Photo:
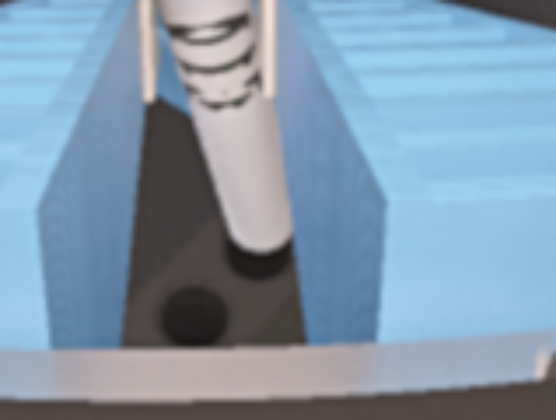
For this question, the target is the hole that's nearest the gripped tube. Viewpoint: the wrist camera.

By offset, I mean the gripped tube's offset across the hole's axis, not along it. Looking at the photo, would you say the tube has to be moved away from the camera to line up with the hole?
Yes
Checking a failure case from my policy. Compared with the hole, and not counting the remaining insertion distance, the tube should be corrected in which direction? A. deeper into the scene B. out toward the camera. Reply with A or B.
A
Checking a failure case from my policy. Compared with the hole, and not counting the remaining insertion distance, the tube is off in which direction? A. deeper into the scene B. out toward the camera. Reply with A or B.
B
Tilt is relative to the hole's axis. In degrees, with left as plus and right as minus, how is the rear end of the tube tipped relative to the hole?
+10°
